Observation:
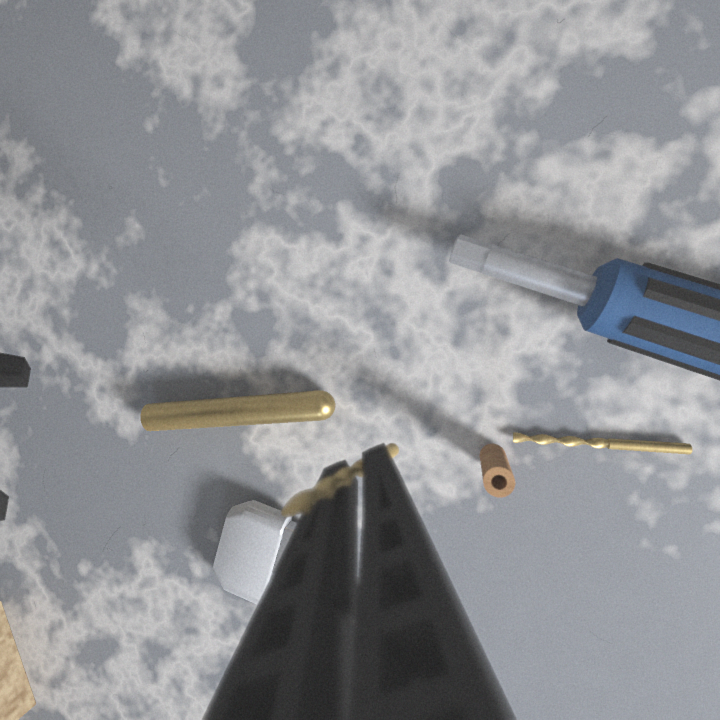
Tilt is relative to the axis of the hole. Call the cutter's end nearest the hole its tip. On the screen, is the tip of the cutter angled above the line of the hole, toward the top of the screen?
No
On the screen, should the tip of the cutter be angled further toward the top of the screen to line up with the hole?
Yes
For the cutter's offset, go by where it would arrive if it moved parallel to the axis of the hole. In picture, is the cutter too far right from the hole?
No
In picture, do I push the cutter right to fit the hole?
Yes
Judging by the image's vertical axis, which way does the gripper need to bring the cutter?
Down
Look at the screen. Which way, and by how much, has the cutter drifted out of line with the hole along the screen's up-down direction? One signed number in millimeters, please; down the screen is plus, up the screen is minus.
-12.1 mm
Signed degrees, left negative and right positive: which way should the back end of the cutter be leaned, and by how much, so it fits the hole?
+7°
